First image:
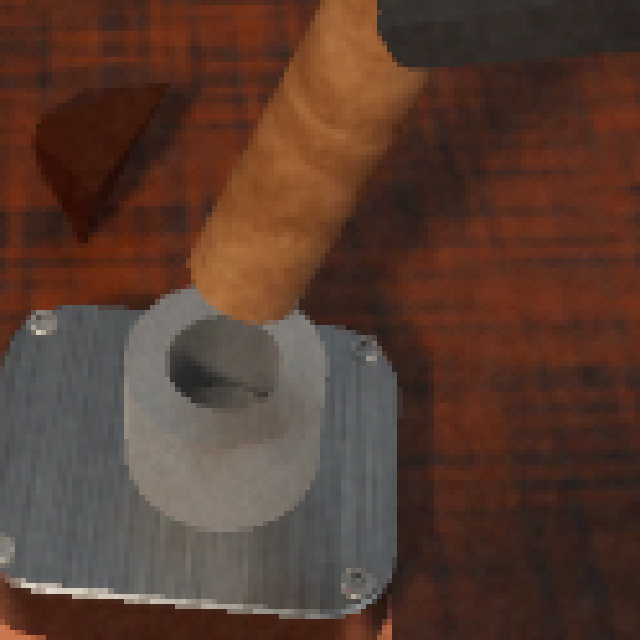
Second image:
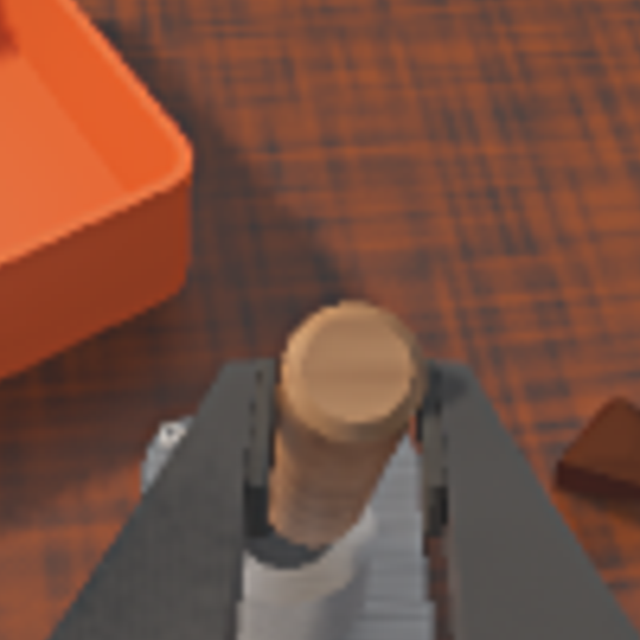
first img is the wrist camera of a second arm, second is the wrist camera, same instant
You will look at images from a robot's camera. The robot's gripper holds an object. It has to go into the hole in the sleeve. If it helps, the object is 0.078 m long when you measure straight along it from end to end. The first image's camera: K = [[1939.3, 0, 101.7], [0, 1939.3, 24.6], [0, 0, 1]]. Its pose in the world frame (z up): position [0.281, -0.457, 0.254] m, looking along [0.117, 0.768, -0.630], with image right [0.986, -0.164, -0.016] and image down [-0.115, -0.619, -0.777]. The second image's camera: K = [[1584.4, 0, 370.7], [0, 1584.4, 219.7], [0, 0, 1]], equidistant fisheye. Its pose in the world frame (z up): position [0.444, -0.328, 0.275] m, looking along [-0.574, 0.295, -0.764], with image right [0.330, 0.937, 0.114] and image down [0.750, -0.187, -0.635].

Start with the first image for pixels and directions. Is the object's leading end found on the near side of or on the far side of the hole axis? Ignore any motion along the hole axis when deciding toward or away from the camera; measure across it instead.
far side
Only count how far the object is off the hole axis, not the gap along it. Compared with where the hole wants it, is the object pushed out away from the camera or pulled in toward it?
Pushed out
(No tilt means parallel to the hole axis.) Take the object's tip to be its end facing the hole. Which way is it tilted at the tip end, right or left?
left
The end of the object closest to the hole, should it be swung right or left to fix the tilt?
It should be swung right.
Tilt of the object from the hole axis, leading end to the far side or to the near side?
near side
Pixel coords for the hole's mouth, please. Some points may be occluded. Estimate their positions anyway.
[224, 362]
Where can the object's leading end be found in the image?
[240, 284]
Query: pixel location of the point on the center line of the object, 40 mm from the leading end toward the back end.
[346, 95]
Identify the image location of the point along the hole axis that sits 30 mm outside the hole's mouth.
[228, 226]
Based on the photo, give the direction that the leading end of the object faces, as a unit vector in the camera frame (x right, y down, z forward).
[-0.30, 0.70, 0.65]
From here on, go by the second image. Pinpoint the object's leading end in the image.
[313, 497]
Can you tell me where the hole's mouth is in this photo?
[286, 525]
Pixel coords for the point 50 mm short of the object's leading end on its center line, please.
[337, 425]
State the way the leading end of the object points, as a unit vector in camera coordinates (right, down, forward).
[-0.10, 0.36, 0.93]
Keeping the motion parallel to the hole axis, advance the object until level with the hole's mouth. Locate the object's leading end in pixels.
[313, 533]
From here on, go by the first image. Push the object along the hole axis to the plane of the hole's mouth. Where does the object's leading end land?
[238, 338]
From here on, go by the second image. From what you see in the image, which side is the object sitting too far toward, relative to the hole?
The right
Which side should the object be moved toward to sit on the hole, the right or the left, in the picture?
left
